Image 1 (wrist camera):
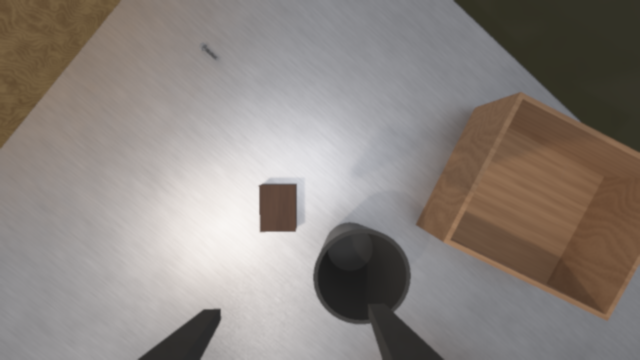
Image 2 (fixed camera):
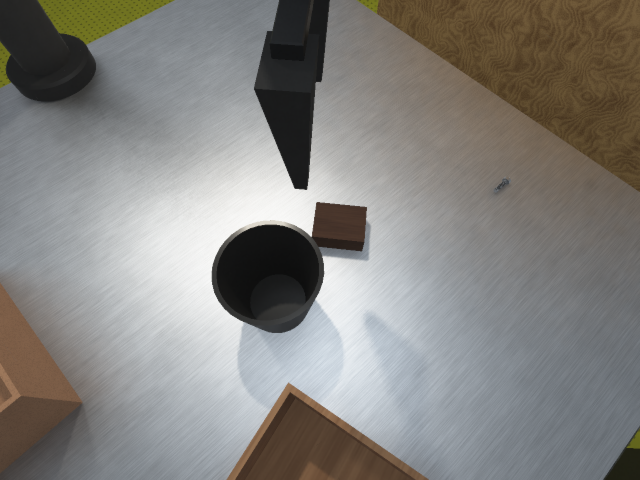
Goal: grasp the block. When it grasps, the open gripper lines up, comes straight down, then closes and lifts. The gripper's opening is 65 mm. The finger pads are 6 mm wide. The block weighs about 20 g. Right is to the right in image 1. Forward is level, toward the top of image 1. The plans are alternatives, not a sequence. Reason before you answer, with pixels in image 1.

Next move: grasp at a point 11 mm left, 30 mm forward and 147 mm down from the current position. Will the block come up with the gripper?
Open fingertips: (260, 199) and (327, 198)
Their height above the table: 24 mm
Way in: clear.
Between the pads: nothing. They close 4 mm short of it.
Answer: No.

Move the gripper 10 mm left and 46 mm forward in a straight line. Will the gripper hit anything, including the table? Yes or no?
Path of the gripper's tip: (295, 311) to (271, 208)
Height above the table: 171 mm to 171 mm
Nothing is in the way.
Answer: No

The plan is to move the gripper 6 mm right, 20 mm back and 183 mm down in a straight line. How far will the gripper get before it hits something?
Path of the gripper's tip: (295, 311) to (312, 239)
Height above the table: 171 mm to -12 mm
After 170 mm, a finger hits the cup at (342, 243).
Answer: About 170 mm

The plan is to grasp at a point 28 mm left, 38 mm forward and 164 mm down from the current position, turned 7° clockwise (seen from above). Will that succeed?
Open fingertips: (247, 186) and (310, 192)
Their height above the table: 7 mm
Way in: clear.
The fingers overlap it by 13 mm from their tips.
Width at the pads: 36 mm
Once gripped, the pads press on it about 5° from head-on.
Weight: about 20 g
Center of mass: (278, 207), 18 mm horizontally from the middle of where it's gripped
The pads can hold that.
Answer: Yes

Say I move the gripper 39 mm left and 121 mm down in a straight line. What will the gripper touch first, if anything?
Path of the gripper's tip: (295, 311) to (259, 238)
Height above the table: 171 mm to 51 mm
Nothing is in the way.
Answer: Nothing
